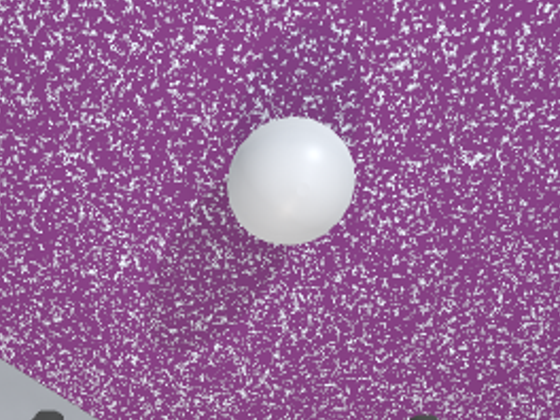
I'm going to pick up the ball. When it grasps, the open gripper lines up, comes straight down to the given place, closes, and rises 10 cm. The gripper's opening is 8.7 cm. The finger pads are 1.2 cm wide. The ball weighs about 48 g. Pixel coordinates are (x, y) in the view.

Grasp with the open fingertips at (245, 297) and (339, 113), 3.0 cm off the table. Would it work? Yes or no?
Yes
